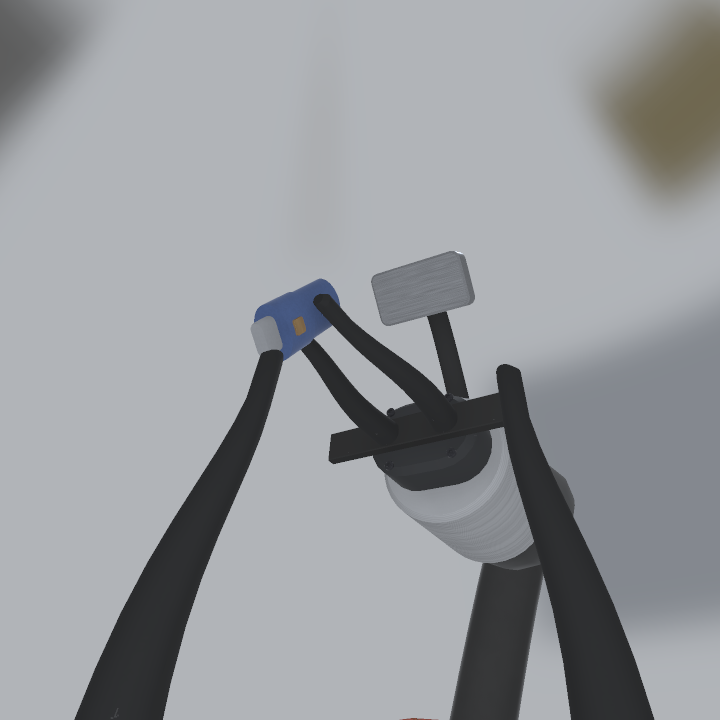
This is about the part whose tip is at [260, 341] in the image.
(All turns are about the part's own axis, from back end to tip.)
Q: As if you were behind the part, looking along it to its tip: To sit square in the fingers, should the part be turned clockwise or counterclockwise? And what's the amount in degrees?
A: clockwise, 10°
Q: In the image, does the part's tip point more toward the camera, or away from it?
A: toward
